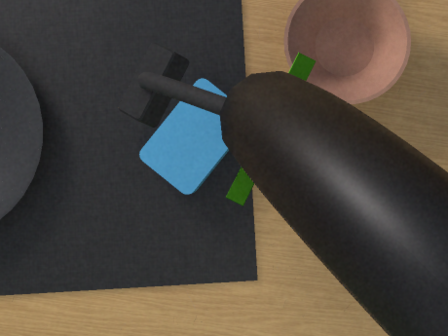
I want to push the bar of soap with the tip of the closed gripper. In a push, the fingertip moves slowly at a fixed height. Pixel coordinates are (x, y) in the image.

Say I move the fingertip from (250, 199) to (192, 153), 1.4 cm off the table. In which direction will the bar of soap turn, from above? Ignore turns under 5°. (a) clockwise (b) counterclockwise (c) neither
a
